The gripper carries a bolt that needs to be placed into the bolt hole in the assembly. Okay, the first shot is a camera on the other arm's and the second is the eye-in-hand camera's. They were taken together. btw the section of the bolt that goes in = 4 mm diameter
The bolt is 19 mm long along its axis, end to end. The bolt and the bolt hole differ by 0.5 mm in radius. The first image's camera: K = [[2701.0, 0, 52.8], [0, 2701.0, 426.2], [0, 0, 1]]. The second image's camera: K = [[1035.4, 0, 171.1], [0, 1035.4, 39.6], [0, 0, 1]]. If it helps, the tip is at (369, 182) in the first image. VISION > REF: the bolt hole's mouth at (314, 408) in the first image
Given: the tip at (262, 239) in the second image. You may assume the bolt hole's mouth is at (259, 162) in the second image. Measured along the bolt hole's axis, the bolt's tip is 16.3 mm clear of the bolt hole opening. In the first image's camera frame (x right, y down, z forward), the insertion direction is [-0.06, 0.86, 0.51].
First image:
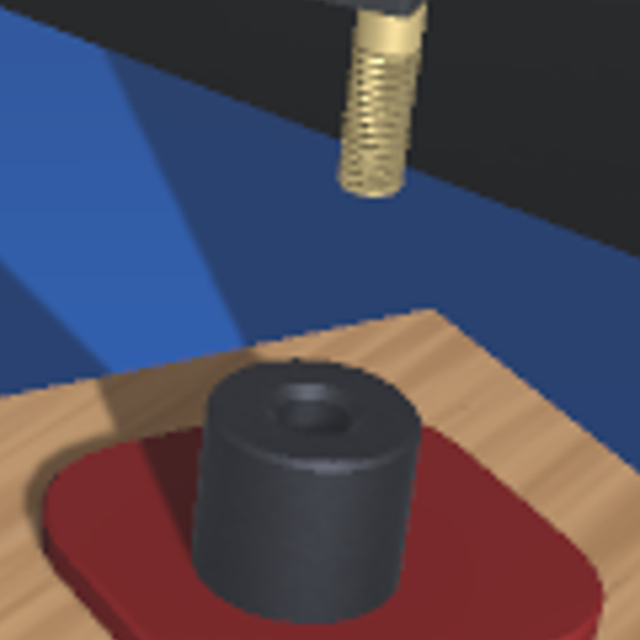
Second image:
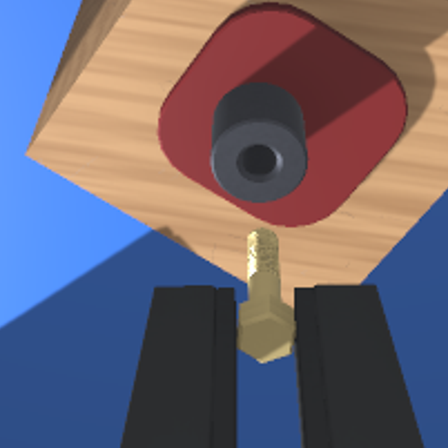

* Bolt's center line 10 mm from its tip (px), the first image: (389, 27)
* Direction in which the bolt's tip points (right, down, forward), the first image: [-0.06, 0.86, 0.51]
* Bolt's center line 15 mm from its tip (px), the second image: (265, 316)
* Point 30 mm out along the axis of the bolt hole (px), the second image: (264, 297)
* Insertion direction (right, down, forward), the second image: [0.06, -0.41, 0.91]
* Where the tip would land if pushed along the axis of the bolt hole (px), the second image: (260, 173)
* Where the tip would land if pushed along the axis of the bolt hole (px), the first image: (339, 415)
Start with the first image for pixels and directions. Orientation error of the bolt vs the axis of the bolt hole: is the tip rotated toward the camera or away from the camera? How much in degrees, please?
0°
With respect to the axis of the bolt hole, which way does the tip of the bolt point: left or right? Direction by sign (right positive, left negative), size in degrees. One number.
0
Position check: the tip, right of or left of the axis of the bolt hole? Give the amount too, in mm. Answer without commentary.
Right, 1.6 mm
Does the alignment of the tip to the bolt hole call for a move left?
Yes
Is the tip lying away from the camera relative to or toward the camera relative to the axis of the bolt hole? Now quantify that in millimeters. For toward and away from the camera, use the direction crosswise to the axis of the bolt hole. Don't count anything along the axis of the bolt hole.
Toward, 0.5 mm
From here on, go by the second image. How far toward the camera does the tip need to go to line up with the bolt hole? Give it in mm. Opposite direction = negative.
+1.6
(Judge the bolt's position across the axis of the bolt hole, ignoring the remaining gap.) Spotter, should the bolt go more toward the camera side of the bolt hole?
Yes
